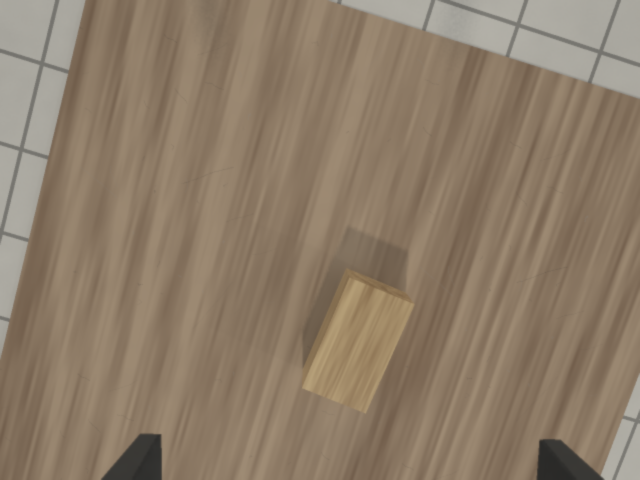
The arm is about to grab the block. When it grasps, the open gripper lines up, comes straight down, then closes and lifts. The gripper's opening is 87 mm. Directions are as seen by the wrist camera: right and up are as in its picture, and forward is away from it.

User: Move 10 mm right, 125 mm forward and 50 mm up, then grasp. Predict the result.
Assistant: The fingers miss it, and close on air.
